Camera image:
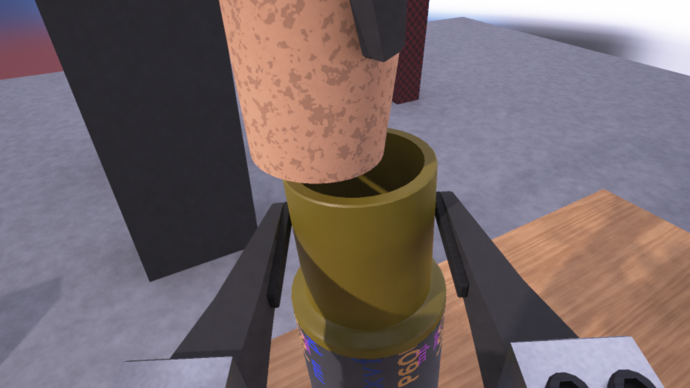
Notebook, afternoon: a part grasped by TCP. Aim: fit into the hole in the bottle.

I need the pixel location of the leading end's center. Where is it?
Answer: [317, 147]

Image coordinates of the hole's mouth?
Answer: [358, 159]

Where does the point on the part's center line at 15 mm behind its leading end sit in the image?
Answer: [316, 80]

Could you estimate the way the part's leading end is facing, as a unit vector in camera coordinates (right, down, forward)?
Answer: [-0.02, 0.82, 0.57]

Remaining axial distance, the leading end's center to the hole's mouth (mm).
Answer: 8 mm

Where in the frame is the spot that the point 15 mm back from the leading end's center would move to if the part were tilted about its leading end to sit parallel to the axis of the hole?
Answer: [308, 81]

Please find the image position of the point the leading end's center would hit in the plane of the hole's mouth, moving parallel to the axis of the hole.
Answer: [321, 177]

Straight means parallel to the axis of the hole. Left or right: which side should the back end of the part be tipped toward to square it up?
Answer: Left

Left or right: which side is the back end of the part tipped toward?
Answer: Right

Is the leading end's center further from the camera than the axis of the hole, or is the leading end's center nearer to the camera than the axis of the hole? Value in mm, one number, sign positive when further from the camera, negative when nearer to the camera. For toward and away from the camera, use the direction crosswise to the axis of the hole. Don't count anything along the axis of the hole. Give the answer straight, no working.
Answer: -6

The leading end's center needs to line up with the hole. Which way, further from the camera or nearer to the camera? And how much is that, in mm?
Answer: further, 6 mm
